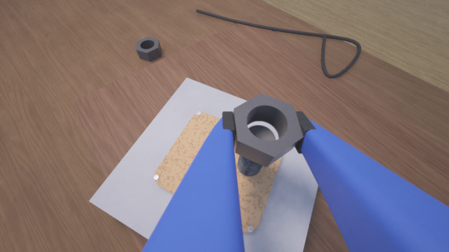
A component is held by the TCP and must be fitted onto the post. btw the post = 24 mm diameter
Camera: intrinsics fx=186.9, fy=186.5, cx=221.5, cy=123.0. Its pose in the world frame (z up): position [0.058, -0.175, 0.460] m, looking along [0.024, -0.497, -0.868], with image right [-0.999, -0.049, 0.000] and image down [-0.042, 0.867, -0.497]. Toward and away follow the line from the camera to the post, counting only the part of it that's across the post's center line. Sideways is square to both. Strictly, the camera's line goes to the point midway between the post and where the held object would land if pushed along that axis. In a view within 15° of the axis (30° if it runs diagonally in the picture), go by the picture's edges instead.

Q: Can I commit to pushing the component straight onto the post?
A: Yes. It's lined up and straight, so push it straight on.
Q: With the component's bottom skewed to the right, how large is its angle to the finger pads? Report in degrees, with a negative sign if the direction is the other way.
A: 0
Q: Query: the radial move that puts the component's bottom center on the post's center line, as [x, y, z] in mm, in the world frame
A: [0.0, -0.3, 0.0]
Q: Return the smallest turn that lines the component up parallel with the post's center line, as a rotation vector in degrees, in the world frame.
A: [1, 0, 0]
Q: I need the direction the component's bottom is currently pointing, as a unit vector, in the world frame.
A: [0.01, -0.01, -1.00]
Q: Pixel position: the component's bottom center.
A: x=260, y=136
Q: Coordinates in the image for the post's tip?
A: x=259, y=138
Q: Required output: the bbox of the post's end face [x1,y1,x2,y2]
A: [244, 125, 275, 152]
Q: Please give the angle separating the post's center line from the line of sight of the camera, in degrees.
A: 28°
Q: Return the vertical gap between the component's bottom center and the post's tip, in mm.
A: 4 mm
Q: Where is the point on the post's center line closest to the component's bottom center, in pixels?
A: x=260, y=136
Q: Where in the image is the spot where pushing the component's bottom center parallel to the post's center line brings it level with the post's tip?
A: x=259, y=138
